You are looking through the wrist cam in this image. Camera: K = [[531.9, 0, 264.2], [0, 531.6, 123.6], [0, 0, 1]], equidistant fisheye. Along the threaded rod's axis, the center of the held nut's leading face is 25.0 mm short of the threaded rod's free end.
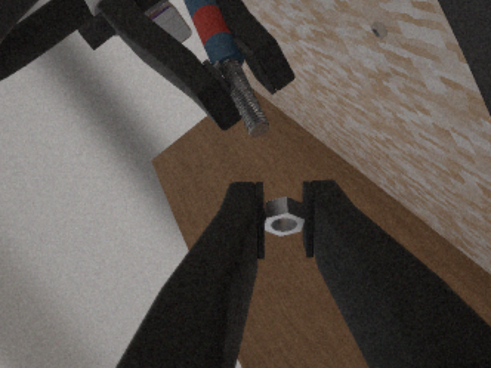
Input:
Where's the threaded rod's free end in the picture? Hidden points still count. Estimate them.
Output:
(259, 130)
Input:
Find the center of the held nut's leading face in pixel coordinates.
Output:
(283, 208)
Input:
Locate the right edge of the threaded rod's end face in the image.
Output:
(270, 125)
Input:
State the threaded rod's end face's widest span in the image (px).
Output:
22 px
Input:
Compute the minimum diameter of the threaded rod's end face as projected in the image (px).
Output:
12 px
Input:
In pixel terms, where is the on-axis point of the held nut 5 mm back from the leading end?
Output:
(283, 220)
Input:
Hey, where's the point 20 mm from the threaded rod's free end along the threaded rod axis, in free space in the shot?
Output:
(282, 177)
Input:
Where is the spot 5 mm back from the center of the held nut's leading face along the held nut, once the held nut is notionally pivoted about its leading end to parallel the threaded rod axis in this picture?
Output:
(288, 220)
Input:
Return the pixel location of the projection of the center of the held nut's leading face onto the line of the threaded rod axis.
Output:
(288, 190)
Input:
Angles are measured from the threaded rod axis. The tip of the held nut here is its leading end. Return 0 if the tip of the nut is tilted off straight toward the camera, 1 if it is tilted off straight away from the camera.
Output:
1
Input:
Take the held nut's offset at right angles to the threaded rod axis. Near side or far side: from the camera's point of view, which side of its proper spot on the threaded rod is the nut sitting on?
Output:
Far side
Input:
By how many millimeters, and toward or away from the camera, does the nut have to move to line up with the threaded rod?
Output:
11 mm toward the camera.
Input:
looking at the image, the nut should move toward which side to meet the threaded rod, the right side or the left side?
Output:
the right side
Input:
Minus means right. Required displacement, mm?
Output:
-4 mm
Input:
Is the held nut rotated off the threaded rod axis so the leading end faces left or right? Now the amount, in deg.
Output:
Right, 17°
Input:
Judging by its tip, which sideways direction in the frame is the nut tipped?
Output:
Right
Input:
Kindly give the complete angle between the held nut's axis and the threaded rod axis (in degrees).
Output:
21°
